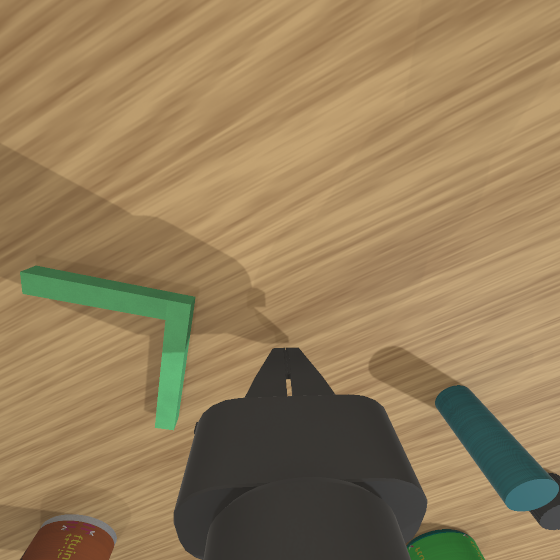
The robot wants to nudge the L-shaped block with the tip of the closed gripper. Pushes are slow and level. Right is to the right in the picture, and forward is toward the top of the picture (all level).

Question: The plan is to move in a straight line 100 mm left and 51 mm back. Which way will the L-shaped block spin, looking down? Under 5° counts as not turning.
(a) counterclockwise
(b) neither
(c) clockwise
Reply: c
